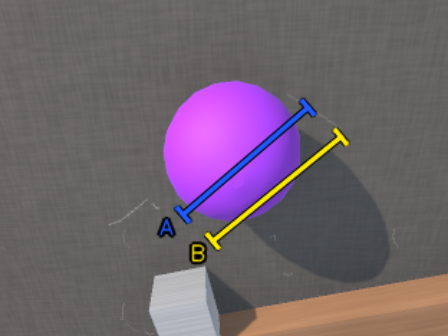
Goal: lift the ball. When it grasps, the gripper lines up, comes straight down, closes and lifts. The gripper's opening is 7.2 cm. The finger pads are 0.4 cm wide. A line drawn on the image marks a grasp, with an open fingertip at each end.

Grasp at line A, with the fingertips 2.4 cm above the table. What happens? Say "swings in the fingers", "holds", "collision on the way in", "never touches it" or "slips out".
holds
